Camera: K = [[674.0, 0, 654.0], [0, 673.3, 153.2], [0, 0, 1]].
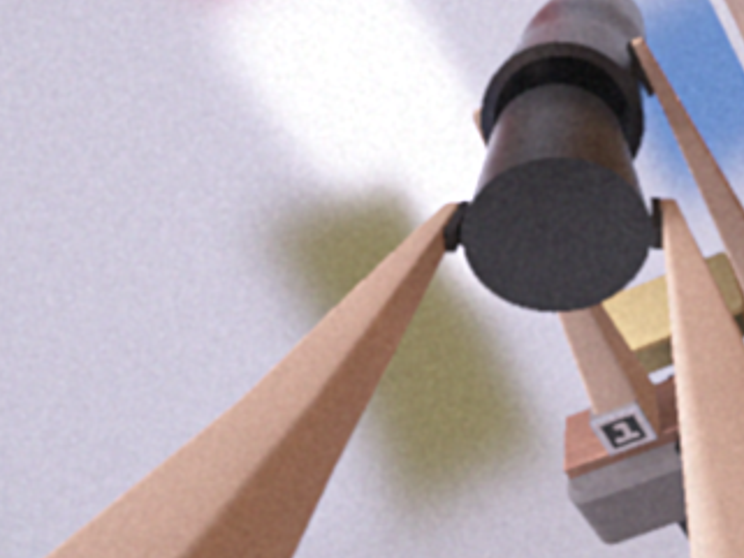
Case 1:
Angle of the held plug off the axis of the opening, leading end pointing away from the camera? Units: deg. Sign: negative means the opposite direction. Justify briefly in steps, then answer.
Leading end at (558, 143)
30 mm back along its center line: (558, 213)
If it were straight, that would be at (542, 192)
The difference has a component of 16.3 px further from the camera
At about 4.68 px/mm, that's 16.3 / 4.68 = 3.5 mm
Its back end leans asin(3.5 / 30) = 7° that way, so its leading end points nearer to the camera
=> -7
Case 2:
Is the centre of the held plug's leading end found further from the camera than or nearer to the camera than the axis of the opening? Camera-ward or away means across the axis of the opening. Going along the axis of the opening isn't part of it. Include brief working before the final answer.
Leading end at (558, 143), opening at (562, 123)
Gap along the axis ≈ 5.5 mm
Pushed straight in, it lands at (561, 136)
Its miss has a component of 13.0 px further from the camera
Scale that way ≈ 3.9 px/mm
Offset = 13.0 / 3.9 = 3.3 mm
=> further
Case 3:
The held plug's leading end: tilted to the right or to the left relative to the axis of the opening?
left
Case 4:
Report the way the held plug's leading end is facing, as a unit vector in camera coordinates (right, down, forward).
[-0.12, -0.47, 0.87]
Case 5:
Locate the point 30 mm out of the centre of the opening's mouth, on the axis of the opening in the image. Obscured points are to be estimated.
(548, 166)
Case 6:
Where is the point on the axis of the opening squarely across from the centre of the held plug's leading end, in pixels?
(560, 130)
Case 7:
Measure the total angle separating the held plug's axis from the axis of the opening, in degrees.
10
